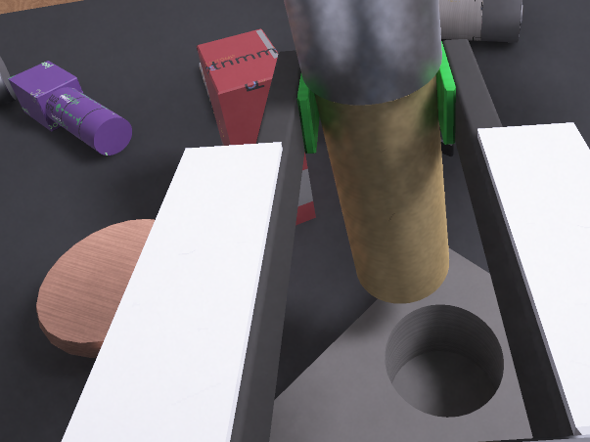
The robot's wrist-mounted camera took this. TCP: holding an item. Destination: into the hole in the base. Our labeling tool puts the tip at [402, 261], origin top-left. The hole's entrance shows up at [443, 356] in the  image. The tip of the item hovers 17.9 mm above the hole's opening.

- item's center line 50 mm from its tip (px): [381, 126]
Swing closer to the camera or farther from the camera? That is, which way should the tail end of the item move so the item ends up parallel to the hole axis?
farther
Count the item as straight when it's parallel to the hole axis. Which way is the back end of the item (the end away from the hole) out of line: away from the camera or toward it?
Toward it
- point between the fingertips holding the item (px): [374, 71]
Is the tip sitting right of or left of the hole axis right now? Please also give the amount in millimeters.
left, 11 mm
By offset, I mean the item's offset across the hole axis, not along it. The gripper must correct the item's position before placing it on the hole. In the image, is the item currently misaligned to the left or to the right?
To the left
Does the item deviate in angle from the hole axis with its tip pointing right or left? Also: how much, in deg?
right, 3.6 degrees
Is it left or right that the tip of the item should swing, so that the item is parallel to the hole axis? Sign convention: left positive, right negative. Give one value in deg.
3.6
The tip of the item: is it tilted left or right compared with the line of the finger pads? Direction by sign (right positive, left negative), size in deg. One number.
3.9
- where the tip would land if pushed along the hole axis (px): [403, 301]
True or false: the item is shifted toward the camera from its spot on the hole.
False
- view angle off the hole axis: 30.8 degrees
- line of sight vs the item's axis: 36.4 degrees
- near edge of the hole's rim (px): [446, 417]
